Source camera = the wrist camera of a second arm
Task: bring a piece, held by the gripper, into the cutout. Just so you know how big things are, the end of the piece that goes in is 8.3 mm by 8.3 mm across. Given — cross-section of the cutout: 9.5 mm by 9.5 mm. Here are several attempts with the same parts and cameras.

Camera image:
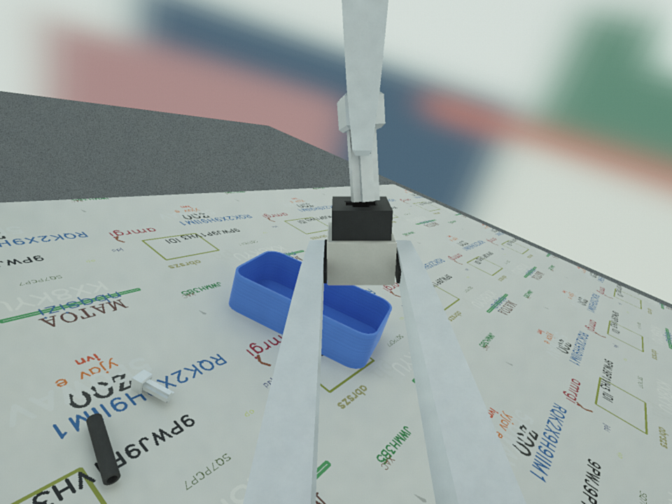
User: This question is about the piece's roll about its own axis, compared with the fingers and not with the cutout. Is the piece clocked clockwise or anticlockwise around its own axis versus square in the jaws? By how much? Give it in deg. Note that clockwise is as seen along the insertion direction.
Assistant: 17 degrees anticlockwise

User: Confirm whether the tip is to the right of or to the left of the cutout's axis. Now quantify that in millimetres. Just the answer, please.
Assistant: 1.4 mm right

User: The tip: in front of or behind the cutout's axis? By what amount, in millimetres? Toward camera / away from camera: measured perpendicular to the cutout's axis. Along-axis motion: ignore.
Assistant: 1.0 mm in front

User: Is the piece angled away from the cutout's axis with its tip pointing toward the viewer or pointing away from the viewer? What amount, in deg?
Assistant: 10 degrees toward

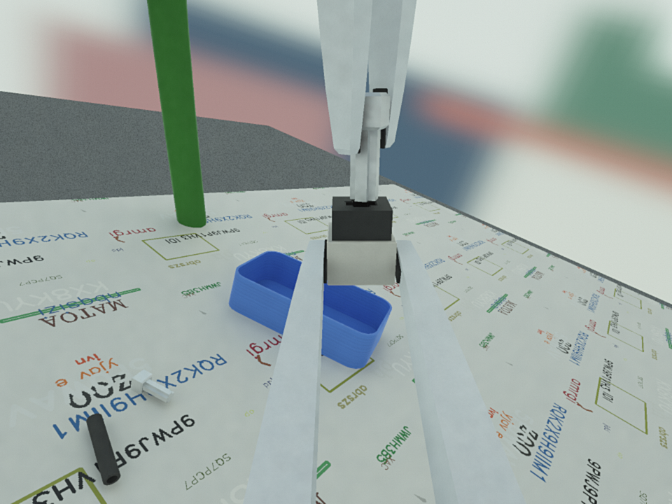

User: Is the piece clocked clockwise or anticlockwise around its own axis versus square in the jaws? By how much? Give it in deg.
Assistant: 18 degrees anticlockwise

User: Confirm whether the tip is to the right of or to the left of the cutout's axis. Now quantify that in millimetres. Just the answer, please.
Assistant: 1.0 mm right

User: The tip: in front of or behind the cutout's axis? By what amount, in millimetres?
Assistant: 1.4 mm behind

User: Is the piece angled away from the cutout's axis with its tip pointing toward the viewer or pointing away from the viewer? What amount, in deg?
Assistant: 0 degrees

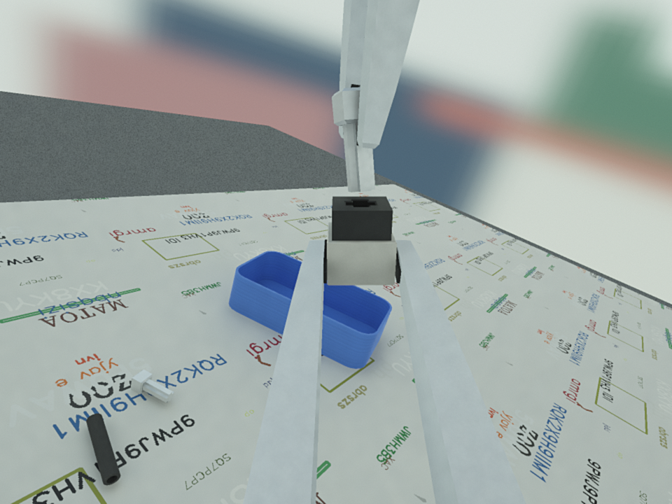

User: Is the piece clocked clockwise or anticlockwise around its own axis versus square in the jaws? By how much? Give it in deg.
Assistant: 0 degrees

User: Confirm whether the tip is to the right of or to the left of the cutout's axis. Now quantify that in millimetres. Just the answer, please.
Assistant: 0.2 mm right

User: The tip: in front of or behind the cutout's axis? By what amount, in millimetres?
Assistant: 7.8 mm behind

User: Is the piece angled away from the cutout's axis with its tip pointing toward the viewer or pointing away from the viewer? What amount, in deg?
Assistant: 7 degrees toward

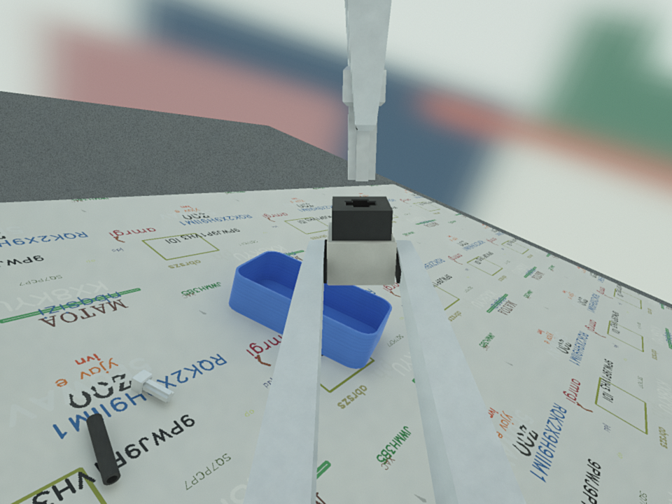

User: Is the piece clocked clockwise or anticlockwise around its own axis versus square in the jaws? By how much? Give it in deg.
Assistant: 0 degrees

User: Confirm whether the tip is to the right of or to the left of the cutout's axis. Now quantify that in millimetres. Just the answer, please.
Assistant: 0.0 mm

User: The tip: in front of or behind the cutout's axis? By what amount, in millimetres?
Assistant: 0.0 mm

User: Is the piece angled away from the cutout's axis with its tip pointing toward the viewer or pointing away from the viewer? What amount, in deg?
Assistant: 0 degrees

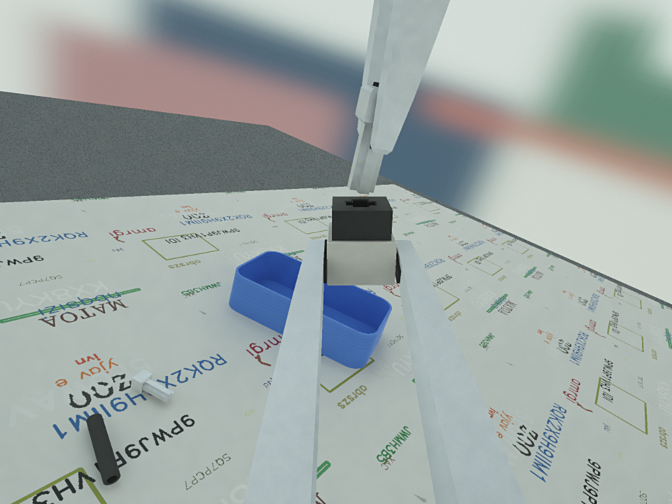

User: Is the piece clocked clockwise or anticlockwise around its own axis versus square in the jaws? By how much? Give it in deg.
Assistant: 1 degree anticlockwise

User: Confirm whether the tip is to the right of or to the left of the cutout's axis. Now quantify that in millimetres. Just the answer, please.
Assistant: 0.2 mm left

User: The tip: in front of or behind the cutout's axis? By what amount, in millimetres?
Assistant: 7.7 mm behind

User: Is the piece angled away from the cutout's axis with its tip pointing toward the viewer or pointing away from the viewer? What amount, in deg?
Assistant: 5 degrees away

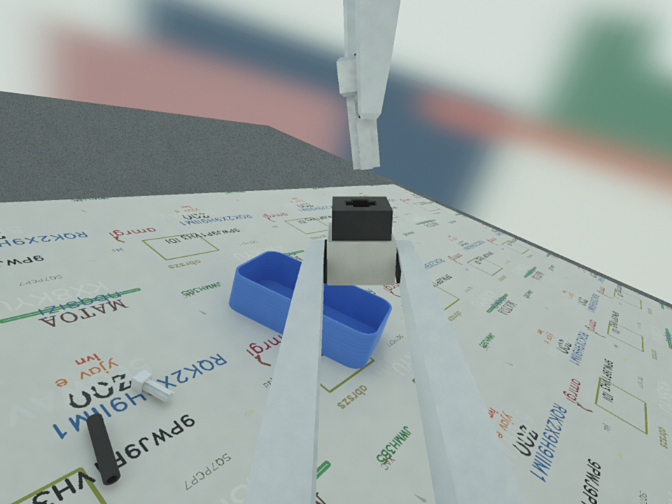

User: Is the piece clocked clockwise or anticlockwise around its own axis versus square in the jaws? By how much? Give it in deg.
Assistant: 8 degrees clockwise

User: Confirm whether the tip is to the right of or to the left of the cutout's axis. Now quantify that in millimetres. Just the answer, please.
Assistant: 1.6 mm right

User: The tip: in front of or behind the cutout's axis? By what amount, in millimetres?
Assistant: 3.2 mm behind

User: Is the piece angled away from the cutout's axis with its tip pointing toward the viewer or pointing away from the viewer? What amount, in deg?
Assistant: 0 degrees

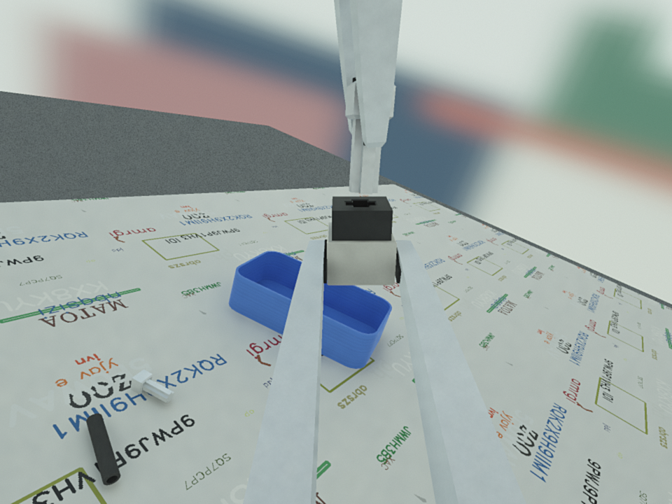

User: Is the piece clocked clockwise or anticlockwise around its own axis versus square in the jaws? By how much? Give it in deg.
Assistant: 0 degrees

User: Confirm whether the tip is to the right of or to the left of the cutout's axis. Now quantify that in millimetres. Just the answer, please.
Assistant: 0.6 mm right

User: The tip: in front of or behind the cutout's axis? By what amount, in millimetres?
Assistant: 1.3 mm in front

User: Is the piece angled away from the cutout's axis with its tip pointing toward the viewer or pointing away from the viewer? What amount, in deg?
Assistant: 5 degrees toward

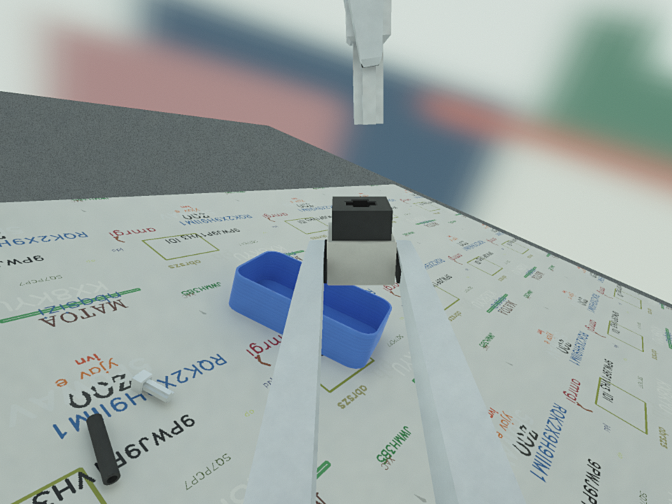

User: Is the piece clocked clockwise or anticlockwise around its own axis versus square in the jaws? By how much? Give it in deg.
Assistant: 0 degrees

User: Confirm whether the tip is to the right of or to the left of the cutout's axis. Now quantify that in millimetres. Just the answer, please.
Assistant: 1.8 mm right

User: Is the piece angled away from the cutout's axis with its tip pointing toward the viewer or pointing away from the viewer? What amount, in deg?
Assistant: 1 degree toward
